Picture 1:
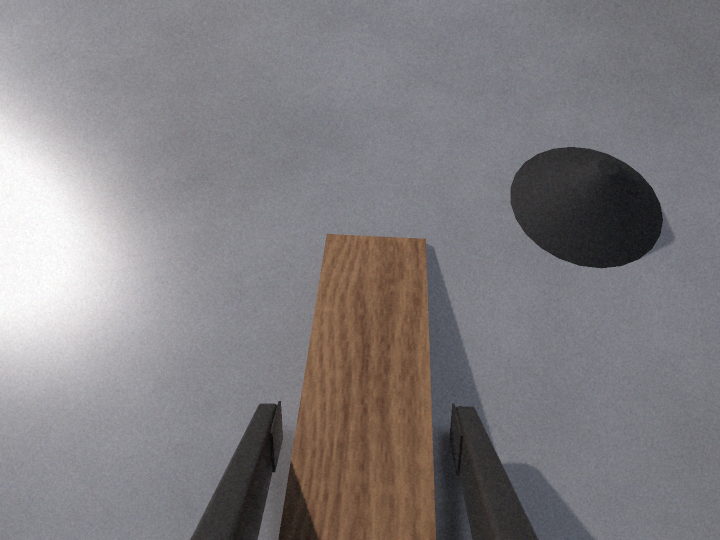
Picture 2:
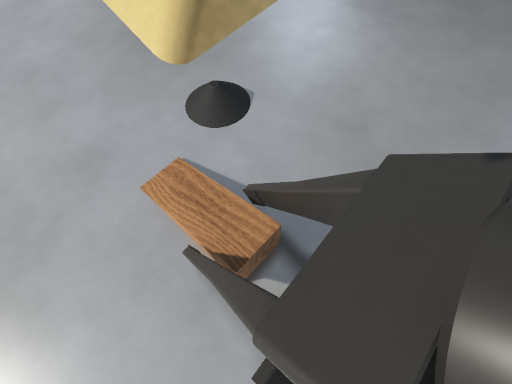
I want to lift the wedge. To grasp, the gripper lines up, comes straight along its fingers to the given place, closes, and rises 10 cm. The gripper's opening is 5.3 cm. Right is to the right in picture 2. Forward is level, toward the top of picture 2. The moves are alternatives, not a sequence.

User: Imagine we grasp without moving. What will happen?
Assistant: It's held firmly, and lifts cleanly.

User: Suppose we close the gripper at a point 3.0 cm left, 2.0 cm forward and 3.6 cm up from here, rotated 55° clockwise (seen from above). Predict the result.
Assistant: The fingers miss it, and close on air.

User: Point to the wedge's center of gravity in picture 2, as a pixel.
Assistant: (218, 220)

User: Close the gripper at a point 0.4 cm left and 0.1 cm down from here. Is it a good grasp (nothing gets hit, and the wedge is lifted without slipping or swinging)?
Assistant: Yes

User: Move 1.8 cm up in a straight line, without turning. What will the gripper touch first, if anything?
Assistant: Nothing

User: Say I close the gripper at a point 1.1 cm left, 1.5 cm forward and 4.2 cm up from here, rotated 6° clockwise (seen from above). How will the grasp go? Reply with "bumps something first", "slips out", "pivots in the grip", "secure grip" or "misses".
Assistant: misses

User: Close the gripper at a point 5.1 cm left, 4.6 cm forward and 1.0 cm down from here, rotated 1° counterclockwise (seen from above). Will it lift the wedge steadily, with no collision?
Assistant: No.

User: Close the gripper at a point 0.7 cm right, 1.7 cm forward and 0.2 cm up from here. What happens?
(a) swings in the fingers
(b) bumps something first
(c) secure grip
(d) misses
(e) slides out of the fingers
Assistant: b

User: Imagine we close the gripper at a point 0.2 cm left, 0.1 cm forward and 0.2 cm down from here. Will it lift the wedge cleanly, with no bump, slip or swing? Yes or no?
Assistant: Yes

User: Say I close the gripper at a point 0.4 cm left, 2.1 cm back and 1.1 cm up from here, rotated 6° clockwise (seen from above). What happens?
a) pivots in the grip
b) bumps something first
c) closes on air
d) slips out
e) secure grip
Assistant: b
